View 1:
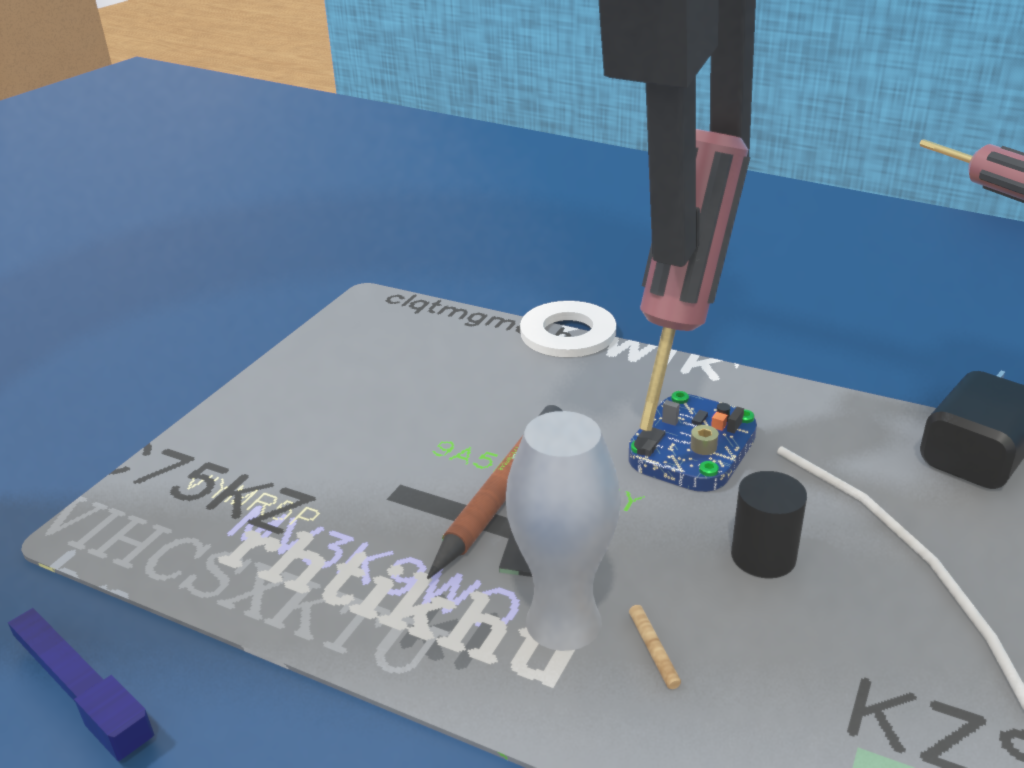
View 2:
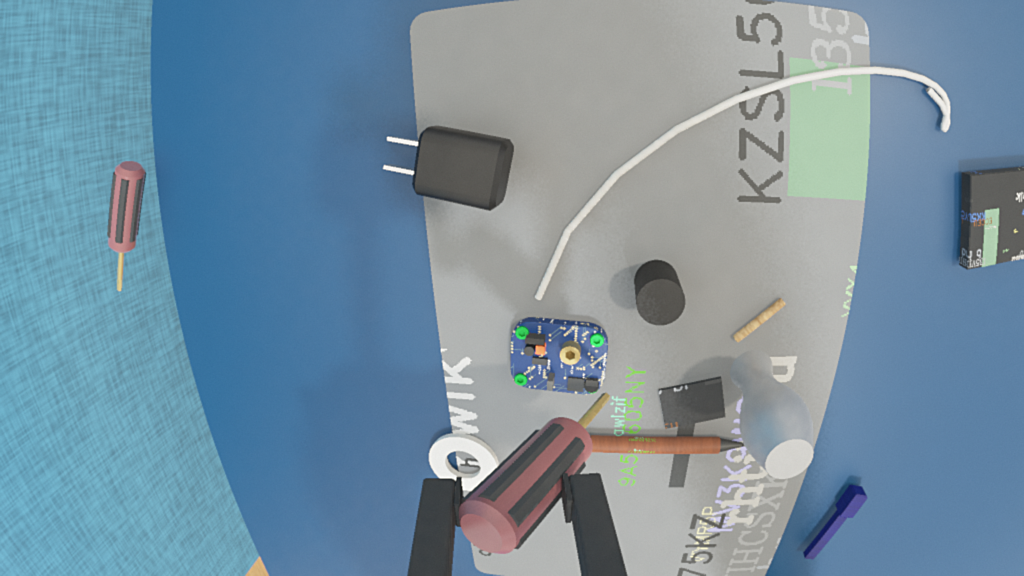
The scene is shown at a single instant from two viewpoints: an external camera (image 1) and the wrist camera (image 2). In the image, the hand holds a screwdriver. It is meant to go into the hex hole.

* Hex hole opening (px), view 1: (704, 432)
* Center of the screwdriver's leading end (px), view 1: (645, 429)
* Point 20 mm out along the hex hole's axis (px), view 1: (709, 385)
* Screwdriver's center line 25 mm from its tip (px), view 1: (662, 358)
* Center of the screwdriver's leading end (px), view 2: (606, 396)
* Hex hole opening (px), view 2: (570, 355)
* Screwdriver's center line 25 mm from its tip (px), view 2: (583, 422)
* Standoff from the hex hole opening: 8.4 mm
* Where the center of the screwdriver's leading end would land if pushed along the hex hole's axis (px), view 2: (606, 386)
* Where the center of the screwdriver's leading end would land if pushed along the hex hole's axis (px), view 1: (644, 448)

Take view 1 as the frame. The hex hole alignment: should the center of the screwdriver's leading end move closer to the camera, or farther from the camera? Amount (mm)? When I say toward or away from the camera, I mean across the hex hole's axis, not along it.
11.9 mm farther

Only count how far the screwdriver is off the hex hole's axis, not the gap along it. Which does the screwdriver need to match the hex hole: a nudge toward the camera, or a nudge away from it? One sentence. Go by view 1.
It needs a nudge away from the camera.

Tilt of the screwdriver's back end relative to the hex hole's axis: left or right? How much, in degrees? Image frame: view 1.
9.4° right

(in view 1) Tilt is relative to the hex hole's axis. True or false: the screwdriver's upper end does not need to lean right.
true

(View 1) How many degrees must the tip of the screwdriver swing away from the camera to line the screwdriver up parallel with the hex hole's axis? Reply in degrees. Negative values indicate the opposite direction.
+18.5

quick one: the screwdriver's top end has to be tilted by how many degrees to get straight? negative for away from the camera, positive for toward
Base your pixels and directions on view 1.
+18.5°
